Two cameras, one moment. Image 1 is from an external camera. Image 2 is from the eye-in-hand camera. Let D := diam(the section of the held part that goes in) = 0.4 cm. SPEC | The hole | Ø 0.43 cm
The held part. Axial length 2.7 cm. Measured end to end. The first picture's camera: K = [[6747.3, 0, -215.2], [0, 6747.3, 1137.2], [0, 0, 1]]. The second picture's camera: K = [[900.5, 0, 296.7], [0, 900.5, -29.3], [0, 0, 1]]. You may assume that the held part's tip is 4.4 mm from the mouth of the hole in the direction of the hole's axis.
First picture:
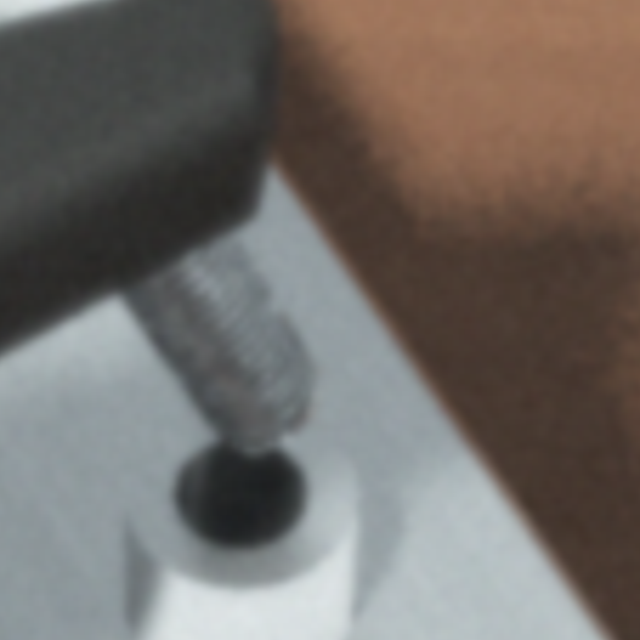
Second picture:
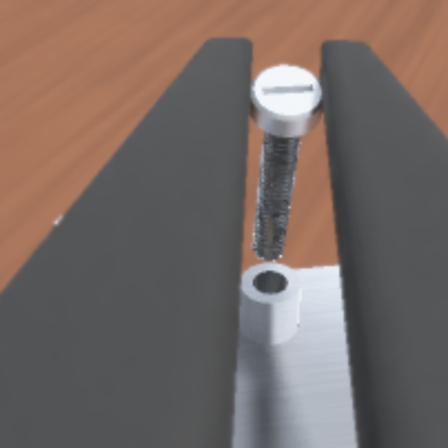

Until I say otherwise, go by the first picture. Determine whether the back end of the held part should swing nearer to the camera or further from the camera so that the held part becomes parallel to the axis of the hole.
Further
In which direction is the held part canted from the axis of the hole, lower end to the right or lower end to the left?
Right
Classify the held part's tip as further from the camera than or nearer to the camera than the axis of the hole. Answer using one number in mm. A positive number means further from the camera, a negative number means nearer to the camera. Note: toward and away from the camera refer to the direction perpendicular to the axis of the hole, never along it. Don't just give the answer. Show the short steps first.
The first picture: lower end at (261, 394), hole at (241, 493)
The second picture: lower end at (268, 247), hole at (270, 282)
Let g be the gap along the axis, d the offset away from the first picture's camera, and s the offset to the right in the first picture
s ≈ 0.6 mm
In the first picture it looks 3.1 mm out along the axis: 0.57 g + 0.82 d = 3.1
In the second picture it looks -0.4 mm across the axis (right is positive): -0.94 d + 0.34 s = -0.4
Solving: g = 4.5 mm, d = 0.6 mm
Answer: 0.6
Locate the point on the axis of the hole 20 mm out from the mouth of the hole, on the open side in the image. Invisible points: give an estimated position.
(251, 100)
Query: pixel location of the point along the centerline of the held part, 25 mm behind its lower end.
(13, 14)
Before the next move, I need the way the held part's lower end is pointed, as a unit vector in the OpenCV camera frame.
[0.34, 0.32, 0.88]
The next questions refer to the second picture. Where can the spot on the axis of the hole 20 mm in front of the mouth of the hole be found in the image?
(275, 137)
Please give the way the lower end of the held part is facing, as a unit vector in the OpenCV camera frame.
[-0.09, 0.77, 0.63]
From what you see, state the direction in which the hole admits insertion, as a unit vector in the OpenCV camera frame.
[-0.04, 0.94, 0.34]
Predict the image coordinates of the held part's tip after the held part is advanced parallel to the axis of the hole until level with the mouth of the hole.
(267, 278)
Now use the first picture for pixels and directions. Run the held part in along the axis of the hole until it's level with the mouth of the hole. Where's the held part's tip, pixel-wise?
(259, 476)
